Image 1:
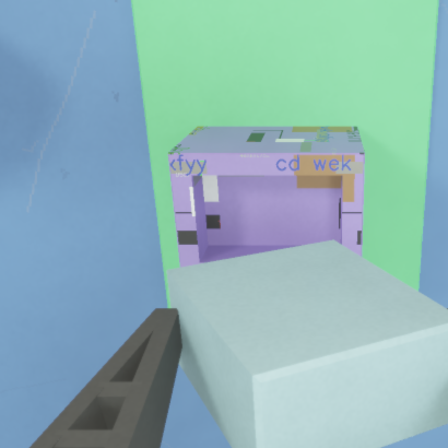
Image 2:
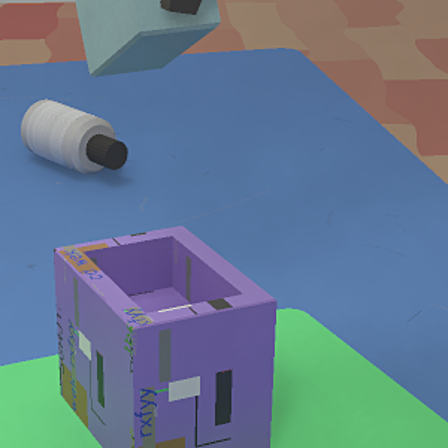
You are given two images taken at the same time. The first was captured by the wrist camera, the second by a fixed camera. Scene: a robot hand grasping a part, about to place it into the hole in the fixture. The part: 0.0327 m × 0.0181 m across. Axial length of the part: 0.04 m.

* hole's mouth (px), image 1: (268, 220)
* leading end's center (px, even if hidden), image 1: (255, 297)
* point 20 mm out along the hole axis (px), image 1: (261, 246)
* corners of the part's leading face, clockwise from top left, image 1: (170, 271), (328, 243), (328, 318), (179, 354)
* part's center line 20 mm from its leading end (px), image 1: (302, 342)
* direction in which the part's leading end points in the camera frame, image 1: [-0.47, -0.38, 0.80]
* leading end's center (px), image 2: (153, 53)
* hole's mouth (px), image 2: (159, 272)
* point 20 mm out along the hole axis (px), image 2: (159, 190)
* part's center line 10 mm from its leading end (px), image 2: (144, 6)
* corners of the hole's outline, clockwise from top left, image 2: (82, 251), (172, 235), (243, 294), (145, 313)
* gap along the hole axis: 50.1 mm
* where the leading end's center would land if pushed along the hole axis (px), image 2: (154, 270)
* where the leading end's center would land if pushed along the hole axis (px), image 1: (275, 218)
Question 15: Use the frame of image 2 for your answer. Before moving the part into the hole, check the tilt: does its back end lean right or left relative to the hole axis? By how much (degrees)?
left, 11°
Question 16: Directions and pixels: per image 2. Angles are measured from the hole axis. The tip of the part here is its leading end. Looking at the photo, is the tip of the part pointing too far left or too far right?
It's pointing too far right.
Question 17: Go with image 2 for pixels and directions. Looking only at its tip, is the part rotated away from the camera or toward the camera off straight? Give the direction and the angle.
Toward the camera, 26°
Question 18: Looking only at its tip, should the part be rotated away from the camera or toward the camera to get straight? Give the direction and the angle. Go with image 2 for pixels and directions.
Away from the camera, 26°
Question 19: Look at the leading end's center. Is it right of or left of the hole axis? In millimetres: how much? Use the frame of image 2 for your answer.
left, 1.2 mm
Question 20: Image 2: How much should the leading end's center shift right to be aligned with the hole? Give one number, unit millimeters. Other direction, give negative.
1.2
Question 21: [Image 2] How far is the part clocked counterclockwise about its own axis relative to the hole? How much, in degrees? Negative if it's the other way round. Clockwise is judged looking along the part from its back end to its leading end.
0
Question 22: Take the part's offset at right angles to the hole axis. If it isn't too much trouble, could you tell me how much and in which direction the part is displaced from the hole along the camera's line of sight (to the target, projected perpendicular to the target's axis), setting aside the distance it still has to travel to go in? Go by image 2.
1.3 mm away from the camera
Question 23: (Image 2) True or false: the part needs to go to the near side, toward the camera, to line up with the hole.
True
